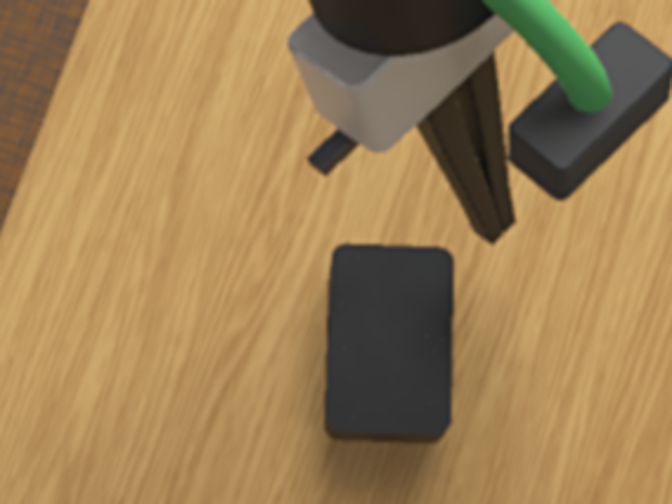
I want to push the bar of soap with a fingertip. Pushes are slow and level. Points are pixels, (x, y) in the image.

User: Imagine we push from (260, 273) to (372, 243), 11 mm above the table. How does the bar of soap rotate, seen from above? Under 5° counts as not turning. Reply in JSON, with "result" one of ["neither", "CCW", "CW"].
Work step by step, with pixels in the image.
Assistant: In the image, it goes mostly right.
The center of mass is at (388, 343).
The push's line passes above the center of mass.
Pushing right, above the center of mass, turns it clockwise.
Answer: {"result": "CW"}
